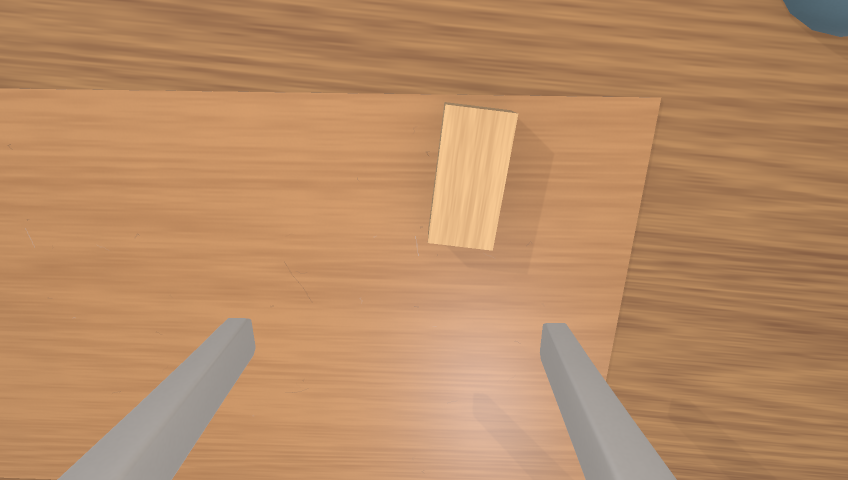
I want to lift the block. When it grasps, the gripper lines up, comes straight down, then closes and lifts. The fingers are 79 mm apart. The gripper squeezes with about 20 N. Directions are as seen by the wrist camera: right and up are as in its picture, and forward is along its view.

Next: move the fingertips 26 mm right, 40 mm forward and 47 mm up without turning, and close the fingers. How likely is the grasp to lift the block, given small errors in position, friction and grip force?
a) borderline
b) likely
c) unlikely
a

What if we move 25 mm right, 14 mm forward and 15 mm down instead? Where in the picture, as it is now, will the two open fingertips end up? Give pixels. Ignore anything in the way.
(352, 372) and (611, 376)

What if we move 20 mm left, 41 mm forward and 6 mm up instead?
(242, 294) and (455, 297)

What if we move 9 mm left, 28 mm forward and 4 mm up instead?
(259, 303) and (491, 307)

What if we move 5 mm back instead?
(246, 338) and (546, 343)
